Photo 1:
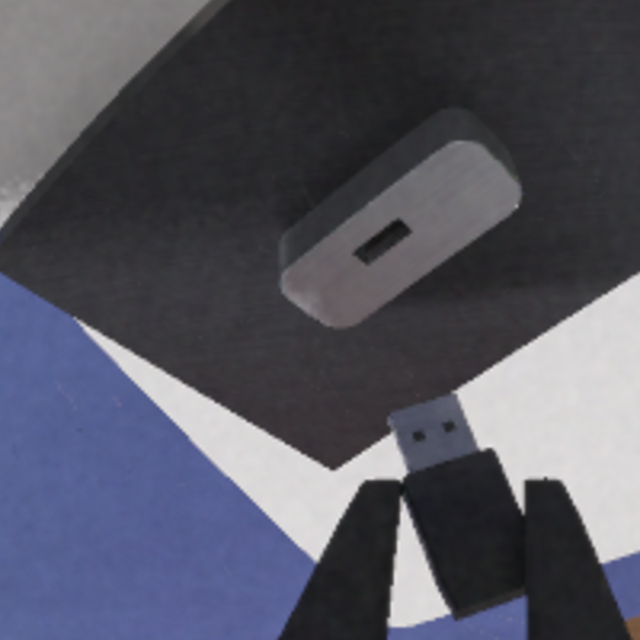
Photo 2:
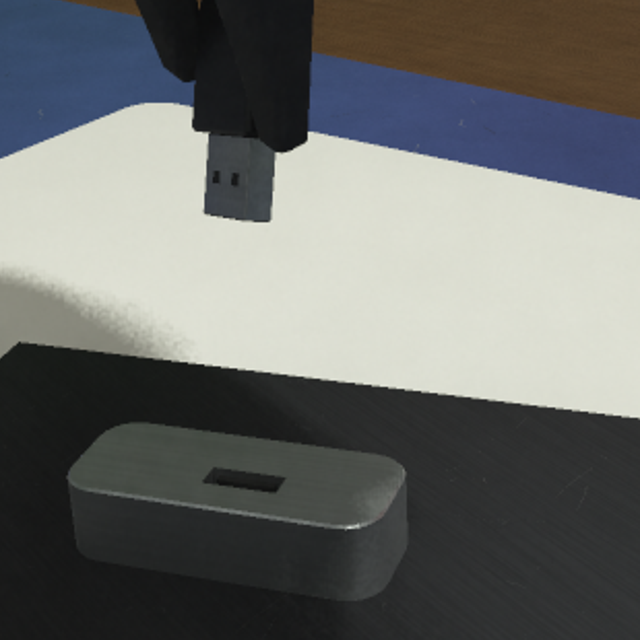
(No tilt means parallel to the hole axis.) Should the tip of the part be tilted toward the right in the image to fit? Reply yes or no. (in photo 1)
yes
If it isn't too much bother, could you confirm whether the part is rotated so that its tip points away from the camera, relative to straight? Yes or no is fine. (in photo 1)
No
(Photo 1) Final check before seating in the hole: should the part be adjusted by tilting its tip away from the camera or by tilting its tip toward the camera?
It should be adjusted by tilting its tip 17° away from the camera.
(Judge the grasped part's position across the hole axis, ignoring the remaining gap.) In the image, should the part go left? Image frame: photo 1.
Yes
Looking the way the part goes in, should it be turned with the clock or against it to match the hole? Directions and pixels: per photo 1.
Against it
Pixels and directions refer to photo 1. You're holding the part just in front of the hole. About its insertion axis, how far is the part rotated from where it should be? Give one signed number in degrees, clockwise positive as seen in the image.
+37°
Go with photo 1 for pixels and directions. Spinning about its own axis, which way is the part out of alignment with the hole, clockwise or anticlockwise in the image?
It's out clockwise.
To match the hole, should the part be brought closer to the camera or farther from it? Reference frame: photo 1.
Closer
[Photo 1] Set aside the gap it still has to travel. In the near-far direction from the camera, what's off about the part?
It's too far from the camera.
